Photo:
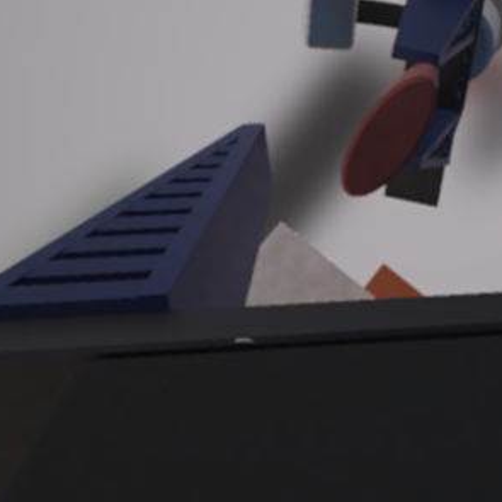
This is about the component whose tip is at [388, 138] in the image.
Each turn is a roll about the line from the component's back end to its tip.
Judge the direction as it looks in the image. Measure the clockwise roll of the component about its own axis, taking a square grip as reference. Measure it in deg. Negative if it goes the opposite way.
25
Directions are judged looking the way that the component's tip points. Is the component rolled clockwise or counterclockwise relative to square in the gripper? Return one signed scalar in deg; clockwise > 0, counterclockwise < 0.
-25
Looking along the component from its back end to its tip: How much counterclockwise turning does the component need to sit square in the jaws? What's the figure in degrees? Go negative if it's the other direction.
-25
